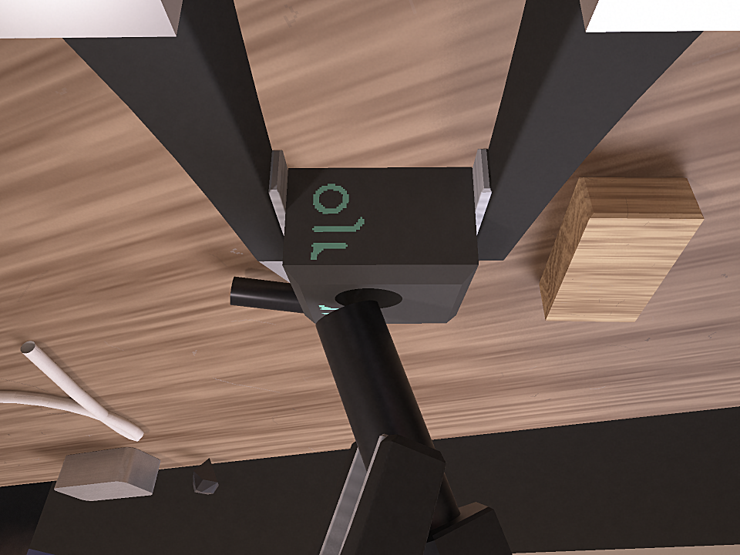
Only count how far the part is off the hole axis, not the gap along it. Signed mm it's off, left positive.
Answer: 3.3 mm
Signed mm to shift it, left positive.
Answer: -3.3 mm
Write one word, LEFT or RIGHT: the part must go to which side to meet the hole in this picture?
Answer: RIGHT
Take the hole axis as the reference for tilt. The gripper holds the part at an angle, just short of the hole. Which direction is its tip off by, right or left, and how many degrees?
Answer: Left, 21 degrees
